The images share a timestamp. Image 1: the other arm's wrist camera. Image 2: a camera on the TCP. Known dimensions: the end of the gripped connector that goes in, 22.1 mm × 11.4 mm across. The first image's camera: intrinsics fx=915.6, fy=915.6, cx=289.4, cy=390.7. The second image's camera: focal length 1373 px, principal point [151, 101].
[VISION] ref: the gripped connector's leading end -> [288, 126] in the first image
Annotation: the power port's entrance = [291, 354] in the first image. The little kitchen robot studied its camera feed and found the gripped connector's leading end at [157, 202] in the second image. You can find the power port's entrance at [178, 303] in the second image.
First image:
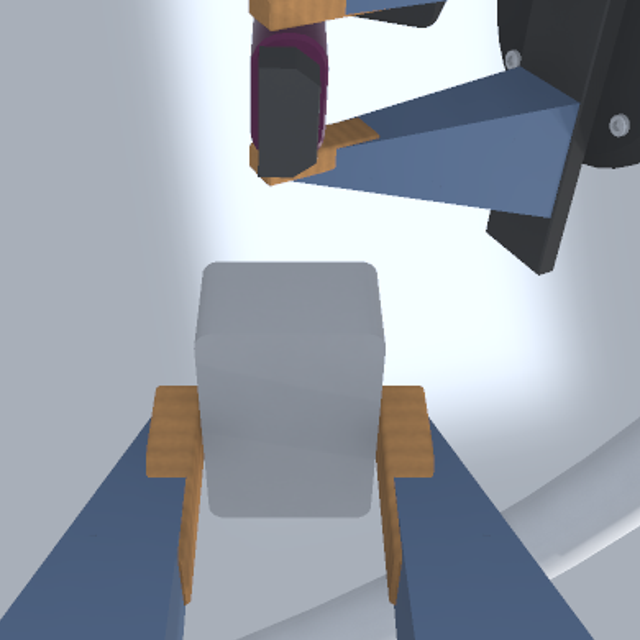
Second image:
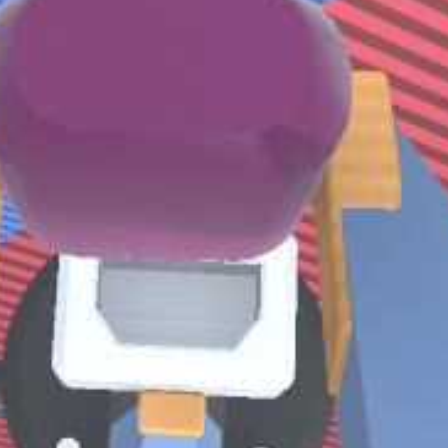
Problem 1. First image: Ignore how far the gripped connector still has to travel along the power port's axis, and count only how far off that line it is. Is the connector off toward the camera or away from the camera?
toward the camera

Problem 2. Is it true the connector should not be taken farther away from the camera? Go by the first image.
No

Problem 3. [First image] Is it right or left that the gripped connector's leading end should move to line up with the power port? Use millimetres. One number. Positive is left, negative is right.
-0.5
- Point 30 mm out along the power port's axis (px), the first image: [291, 234]
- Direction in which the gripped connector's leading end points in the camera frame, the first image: [0.00, 0.69, -0.73]
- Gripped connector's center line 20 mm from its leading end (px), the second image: [159, 149]
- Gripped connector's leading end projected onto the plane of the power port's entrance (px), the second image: [155, 298]
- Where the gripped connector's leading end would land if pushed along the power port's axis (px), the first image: [287, 337]
